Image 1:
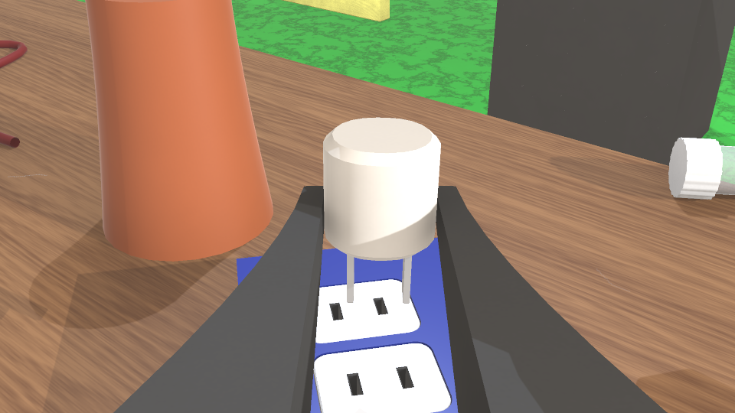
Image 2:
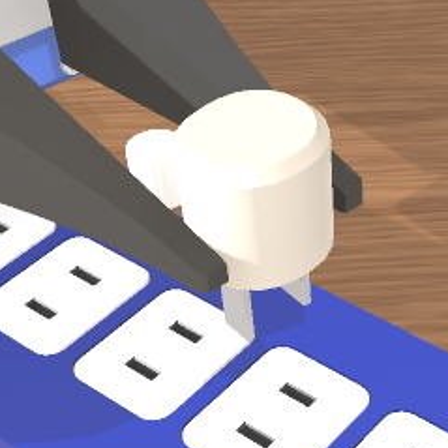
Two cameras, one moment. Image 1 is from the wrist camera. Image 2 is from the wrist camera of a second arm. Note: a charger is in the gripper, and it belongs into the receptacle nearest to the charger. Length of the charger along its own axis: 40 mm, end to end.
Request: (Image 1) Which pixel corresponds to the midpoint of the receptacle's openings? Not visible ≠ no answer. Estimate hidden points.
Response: [380, 380]
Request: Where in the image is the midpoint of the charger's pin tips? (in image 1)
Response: [377, 296]
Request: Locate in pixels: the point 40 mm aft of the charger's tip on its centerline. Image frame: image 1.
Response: [382, 135]
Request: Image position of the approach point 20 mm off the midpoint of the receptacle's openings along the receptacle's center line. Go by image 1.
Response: [380, 316]
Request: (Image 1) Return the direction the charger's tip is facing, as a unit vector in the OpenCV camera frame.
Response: [-0.01, 0.88, 0.47]
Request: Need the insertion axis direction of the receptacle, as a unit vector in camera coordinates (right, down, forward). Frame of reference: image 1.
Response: [0.00, 0.87, 0.50]
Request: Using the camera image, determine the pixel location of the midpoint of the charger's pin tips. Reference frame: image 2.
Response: [268, 313]
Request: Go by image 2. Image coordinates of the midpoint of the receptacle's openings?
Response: [277, 414]
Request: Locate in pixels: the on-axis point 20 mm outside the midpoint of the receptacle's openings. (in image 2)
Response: [269, 341]
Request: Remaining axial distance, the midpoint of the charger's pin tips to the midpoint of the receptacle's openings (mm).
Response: 26.3 mm
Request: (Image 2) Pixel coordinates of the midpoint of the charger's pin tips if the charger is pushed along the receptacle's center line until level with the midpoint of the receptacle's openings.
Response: [278, 411]
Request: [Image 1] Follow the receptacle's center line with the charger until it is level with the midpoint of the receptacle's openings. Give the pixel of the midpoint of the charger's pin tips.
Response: [377, 381]
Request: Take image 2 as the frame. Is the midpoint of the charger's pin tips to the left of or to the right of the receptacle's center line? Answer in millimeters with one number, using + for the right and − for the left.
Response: 0.4
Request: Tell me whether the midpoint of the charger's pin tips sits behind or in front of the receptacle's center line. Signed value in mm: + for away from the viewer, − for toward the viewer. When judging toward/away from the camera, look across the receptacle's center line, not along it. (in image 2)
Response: 0.6
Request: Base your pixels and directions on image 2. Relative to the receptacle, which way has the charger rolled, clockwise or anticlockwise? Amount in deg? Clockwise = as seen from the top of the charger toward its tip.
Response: clockwise, 11°
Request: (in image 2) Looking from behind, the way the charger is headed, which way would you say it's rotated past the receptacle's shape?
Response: Clockwise.
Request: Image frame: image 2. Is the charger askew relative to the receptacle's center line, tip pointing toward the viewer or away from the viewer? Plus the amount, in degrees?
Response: away, 2°
